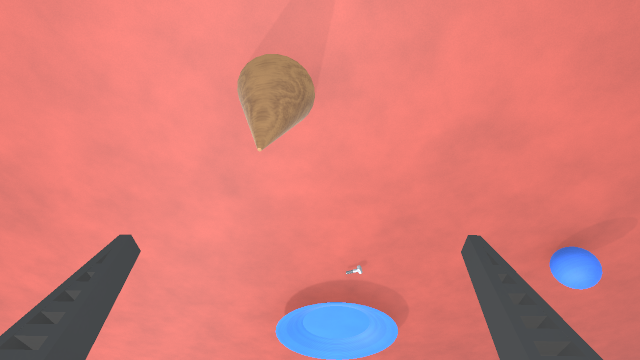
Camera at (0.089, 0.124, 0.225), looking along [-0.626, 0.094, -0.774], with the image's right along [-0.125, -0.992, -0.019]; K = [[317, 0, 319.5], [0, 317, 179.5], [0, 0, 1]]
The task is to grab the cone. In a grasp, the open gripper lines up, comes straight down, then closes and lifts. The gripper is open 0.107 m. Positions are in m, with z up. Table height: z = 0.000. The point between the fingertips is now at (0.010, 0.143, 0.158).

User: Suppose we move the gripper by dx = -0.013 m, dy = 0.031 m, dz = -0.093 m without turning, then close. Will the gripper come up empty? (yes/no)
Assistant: no
